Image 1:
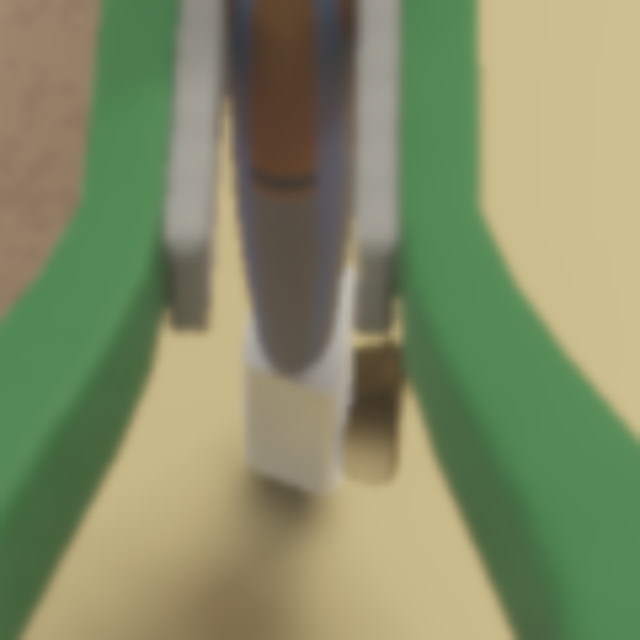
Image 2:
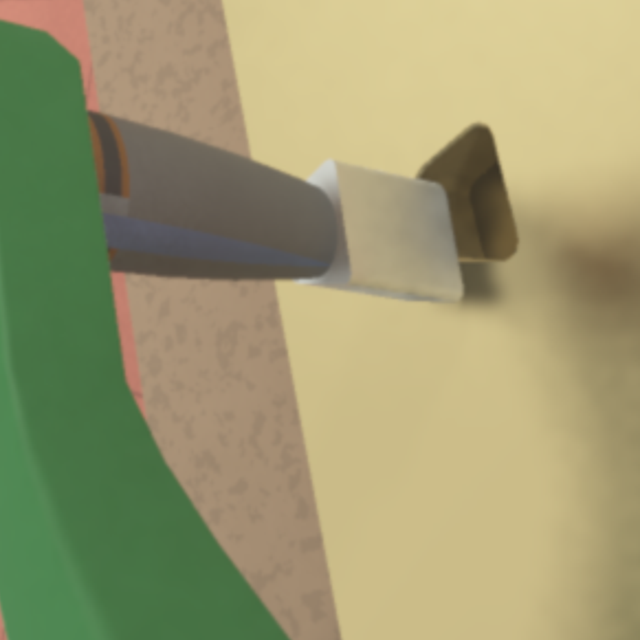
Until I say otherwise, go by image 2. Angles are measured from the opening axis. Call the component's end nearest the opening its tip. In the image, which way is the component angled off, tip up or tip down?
Tip down
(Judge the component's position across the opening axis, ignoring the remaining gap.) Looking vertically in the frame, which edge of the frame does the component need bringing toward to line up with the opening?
The top edge
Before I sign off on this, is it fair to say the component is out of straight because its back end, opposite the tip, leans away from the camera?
Yes
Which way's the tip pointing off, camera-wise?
Toward the camera.
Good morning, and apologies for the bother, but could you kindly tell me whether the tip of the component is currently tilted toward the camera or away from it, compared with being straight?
Toward
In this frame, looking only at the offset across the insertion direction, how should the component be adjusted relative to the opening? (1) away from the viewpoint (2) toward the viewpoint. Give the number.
2
